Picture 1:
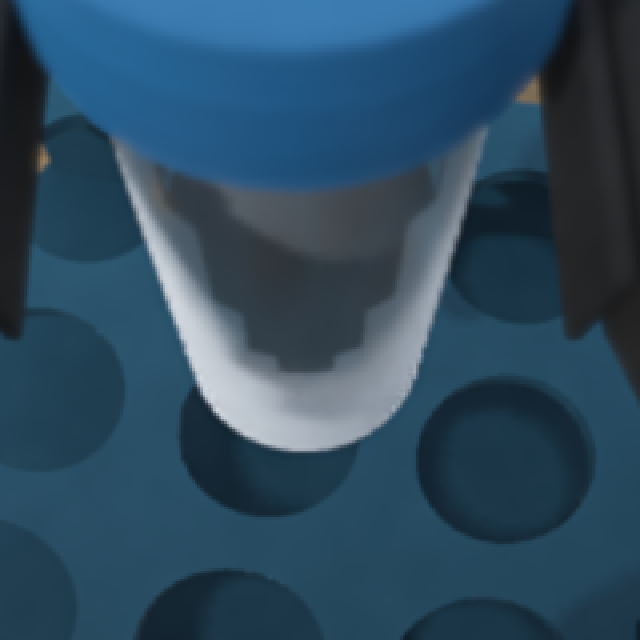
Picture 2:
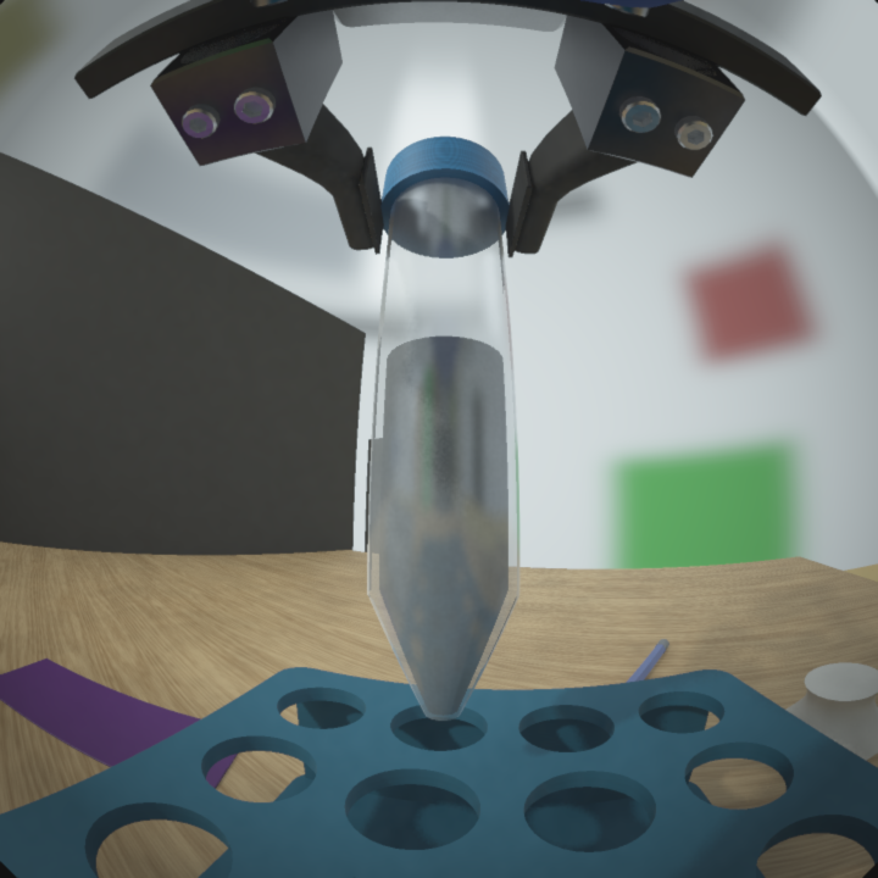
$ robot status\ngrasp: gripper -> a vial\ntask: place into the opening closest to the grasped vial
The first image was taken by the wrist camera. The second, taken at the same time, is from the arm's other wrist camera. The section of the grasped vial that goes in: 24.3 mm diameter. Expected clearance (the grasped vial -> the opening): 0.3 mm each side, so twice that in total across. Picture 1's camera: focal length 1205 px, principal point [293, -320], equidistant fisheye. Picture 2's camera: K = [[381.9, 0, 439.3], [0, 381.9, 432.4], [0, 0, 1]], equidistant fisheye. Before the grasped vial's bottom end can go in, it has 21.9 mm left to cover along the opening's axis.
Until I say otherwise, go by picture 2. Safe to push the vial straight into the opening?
No. Tilt the vial's back end 3 degrees to the near side, pivoting on its leading end. Shift the vial 5.1 mm left and 1.8 mm to the near side. Then slide it straight in.
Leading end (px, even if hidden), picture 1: [306, 389]
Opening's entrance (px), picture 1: [268, 432]
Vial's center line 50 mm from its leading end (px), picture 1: [302, 252]
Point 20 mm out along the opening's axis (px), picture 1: [264, 407]
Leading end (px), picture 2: [442, 712]
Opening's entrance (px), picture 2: [412, 805]
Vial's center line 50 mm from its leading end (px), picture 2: [444, 423]
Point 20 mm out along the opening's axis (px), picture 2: [412, 726]
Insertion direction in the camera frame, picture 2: [-0.02, 0.98, -0.20]
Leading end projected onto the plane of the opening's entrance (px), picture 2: [440, 799]
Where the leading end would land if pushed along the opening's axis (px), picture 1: [305, 419]
